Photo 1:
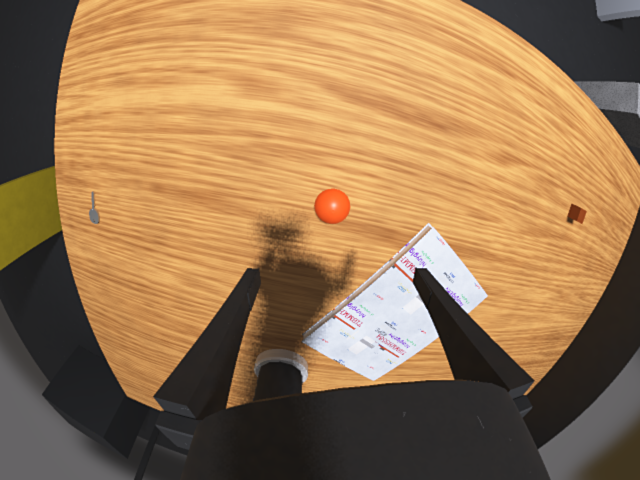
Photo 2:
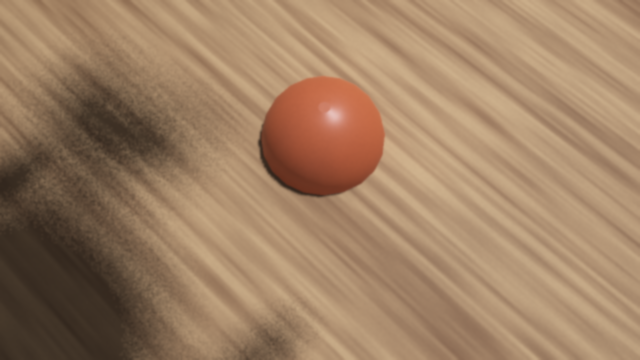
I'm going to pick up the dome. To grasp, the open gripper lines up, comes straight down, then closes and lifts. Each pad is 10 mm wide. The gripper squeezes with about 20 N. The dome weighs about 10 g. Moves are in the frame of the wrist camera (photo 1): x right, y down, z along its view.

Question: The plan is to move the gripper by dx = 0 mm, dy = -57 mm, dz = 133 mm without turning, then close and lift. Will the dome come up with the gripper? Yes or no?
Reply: No
